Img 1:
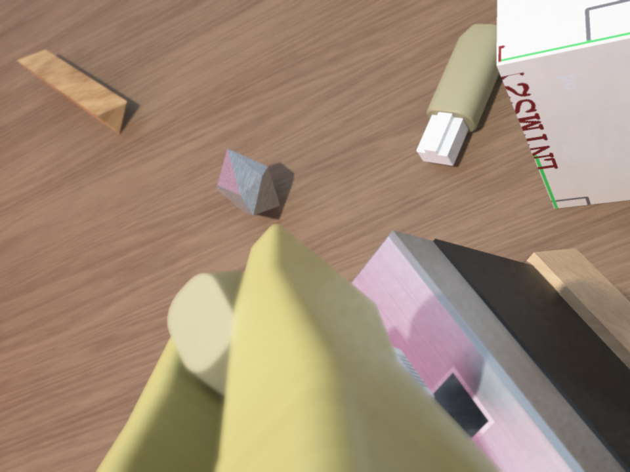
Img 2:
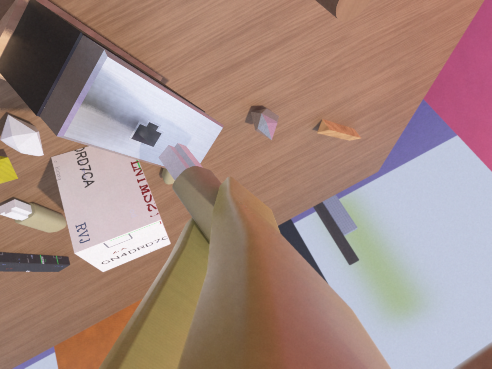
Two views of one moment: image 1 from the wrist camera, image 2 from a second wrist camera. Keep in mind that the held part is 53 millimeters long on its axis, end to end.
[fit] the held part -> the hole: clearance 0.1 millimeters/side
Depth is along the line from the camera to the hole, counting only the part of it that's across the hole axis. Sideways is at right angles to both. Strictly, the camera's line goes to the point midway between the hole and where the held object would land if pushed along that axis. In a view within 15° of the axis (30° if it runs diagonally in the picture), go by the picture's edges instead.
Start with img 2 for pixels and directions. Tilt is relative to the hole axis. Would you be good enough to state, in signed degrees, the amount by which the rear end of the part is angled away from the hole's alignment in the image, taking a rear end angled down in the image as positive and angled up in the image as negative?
+10°

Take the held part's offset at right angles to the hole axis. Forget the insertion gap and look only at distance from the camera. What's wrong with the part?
Too far from the camera.

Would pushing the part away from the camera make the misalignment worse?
Yes

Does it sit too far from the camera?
Yes.
